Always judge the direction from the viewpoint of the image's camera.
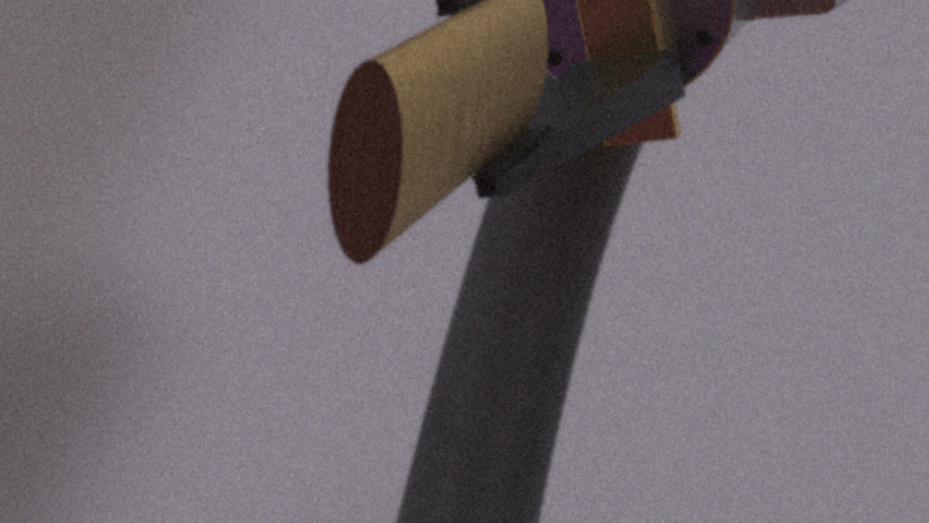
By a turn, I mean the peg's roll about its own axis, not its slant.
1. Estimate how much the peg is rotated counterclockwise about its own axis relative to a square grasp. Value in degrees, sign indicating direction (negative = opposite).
-19.0
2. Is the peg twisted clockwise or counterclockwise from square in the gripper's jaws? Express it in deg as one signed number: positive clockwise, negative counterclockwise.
19.0
